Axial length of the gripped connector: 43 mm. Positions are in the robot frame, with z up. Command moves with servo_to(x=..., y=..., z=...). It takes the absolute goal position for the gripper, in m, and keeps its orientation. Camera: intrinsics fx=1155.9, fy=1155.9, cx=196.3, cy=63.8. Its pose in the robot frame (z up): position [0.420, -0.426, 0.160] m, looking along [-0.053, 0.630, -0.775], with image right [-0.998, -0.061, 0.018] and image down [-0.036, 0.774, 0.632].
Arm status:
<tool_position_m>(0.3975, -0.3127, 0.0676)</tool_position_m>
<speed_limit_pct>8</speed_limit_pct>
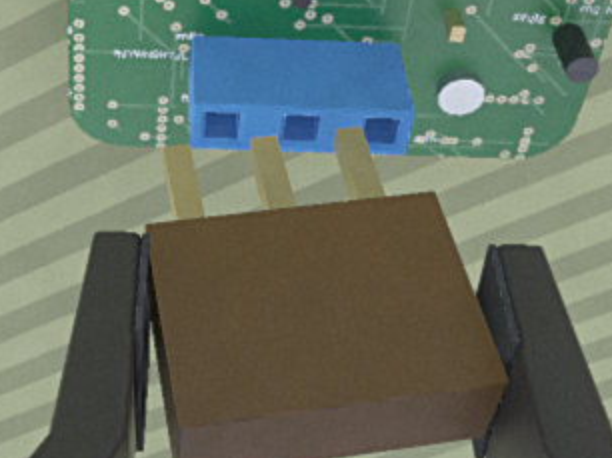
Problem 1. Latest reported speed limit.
8%

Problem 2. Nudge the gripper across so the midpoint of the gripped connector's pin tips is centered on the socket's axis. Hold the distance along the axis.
servo_to(x=0.3901, y=-0.3050, z=0.0676)
